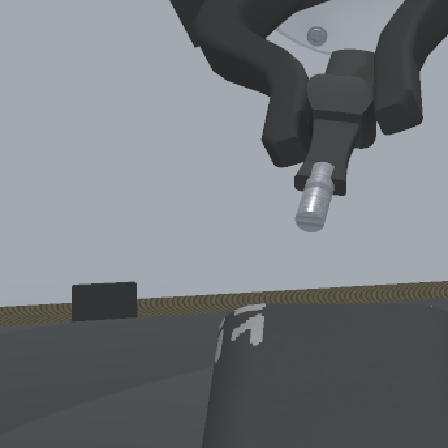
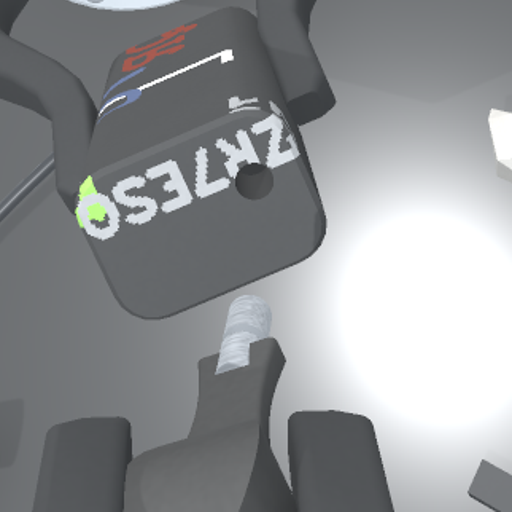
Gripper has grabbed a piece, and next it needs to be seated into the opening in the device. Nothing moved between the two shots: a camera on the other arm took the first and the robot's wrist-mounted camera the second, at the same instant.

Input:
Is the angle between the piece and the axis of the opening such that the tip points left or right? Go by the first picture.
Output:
left
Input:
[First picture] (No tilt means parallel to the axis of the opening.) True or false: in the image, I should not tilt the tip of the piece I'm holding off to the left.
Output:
True
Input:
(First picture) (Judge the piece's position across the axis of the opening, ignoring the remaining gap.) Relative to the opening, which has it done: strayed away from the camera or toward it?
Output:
away
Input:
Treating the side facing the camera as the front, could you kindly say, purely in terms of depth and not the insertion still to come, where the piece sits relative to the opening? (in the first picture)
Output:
Behind it
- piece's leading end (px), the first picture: (309, 222)
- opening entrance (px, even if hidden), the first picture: (274, 349)
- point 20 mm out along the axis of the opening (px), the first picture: (284, 232)
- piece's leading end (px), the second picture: (250, 313)
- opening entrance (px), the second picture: (254, 181)
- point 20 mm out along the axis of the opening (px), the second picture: (265, 254)
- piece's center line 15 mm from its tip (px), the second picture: (233, 410)
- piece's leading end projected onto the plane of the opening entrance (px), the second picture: (239, 211)
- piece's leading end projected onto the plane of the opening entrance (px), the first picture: (302, 364)
